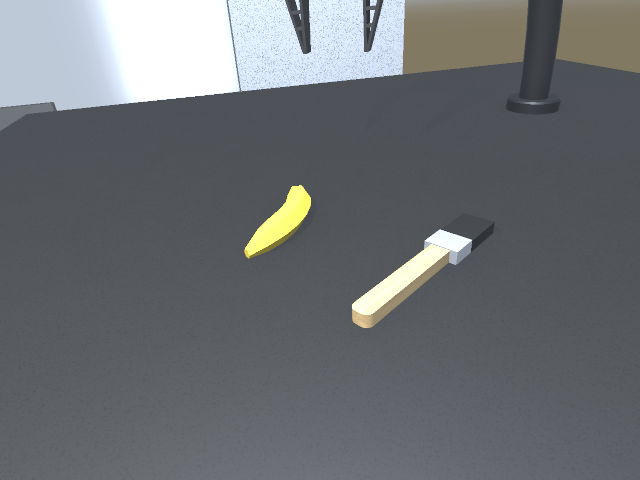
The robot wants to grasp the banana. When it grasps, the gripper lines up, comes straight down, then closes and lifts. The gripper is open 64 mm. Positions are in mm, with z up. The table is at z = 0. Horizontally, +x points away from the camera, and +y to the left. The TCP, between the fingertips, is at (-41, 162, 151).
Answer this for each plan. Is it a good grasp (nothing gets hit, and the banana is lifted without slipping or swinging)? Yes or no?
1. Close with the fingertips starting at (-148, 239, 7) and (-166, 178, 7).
Yes
